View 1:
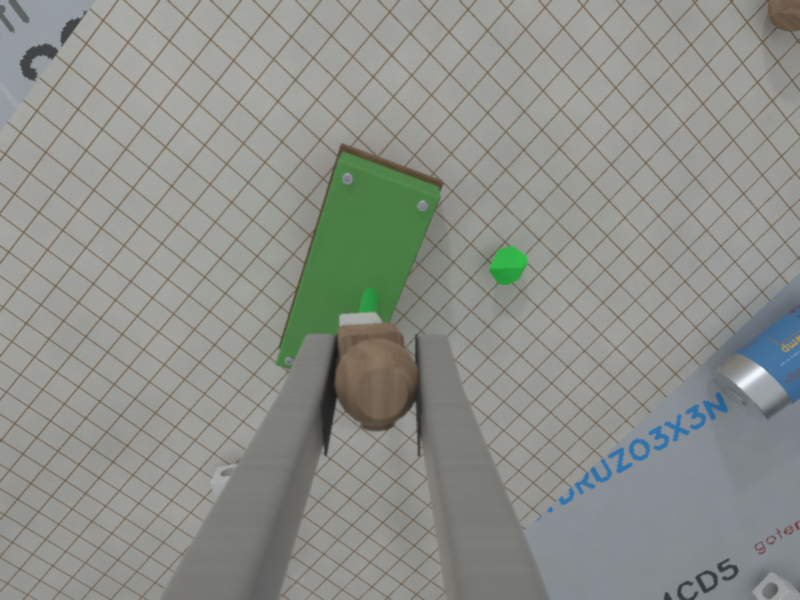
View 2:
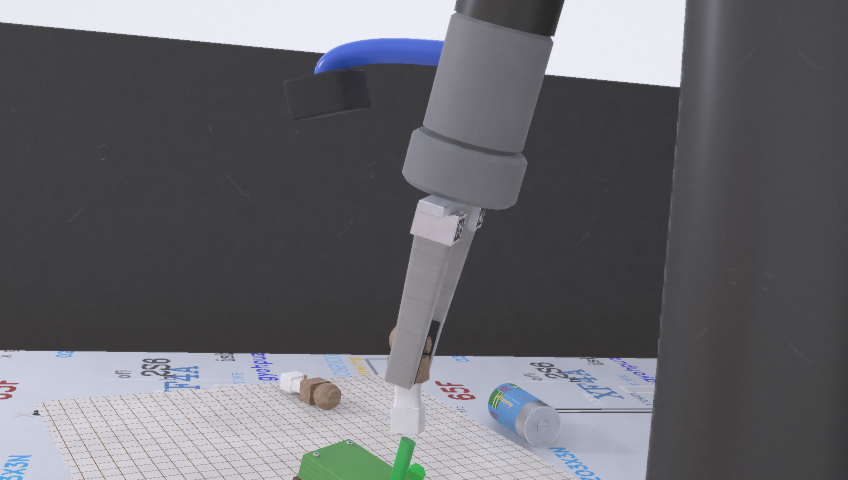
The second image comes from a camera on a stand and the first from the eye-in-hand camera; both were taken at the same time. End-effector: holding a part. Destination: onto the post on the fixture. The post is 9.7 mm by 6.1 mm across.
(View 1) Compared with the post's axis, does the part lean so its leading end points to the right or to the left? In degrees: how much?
left, 7°

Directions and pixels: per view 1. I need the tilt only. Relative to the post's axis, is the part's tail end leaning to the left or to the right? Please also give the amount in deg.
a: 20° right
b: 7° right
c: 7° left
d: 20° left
b

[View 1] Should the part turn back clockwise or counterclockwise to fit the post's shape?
clockwise

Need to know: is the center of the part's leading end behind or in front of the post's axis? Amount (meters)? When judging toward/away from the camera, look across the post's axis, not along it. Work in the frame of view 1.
in front, 0.0011 m

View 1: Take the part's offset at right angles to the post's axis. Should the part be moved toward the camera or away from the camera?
away from the camera

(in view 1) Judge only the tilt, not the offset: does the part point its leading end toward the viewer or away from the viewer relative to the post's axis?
away

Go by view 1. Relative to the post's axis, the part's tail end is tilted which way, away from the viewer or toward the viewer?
toward

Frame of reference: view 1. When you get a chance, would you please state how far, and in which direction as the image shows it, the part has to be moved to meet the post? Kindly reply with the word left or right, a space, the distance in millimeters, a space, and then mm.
right 2.1 mm

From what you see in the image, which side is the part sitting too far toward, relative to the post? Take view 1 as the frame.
The left
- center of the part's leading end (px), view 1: (359, 336)
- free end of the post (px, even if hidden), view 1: (365, 331)
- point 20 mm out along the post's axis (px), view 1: (362, 360)
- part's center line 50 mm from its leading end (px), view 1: (375, 378)
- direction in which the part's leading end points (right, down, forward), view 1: [-0.17, -0.15, 0.97]
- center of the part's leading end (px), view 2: (407, 431)
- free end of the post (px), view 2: (408, 440)
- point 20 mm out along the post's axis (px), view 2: (416, 410)
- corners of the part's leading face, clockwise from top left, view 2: (390, 432), (397, 428), (425, 430), (418, 435)
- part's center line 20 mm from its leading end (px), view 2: (408, 397)
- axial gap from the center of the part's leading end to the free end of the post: 0.0063 m
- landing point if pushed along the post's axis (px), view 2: (405, 441)
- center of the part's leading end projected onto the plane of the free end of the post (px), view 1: (360, 327)

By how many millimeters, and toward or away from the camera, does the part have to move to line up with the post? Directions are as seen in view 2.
1.6 mm away from the camera.

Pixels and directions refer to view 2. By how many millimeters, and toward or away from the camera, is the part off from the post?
1.6 mm toward the camera.
